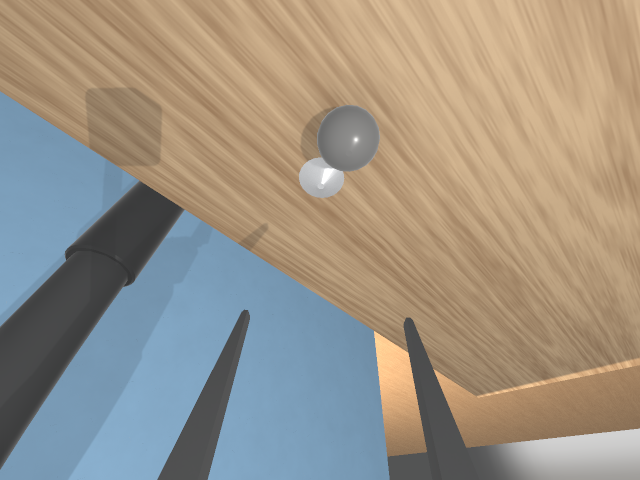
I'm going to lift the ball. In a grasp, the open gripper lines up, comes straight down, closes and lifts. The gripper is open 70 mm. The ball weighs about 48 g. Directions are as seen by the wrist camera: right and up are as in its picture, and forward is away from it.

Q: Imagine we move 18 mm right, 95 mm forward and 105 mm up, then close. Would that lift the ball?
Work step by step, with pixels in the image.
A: Open fingertips: (302, 151) and (390, 153)
Their height above the table: 49 mm
Way in: clear.
The fingers overlap it by 4 mm from their tips.
They meet a corner or a slope.
That's too steep for friction to hold.
Answer: No

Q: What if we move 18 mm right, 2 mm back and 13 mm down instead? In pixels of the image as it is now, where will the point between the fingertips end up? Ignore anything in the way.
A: (367, 347)

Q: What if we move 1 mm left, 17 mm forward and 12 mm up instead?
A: (322, 283)

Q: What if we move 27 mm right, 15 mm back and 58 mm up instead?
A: (396, 179)

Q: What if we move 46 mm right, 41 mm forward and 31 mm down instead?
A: (401, 349)

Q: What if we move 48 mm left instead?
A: (220, 316)

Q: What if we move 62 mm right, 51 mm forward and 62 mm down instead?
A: (421, 391)

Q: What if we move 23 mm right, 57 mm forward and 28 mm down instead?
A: (358, 334)

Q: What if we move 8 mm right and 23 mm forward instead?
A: (340, 304)
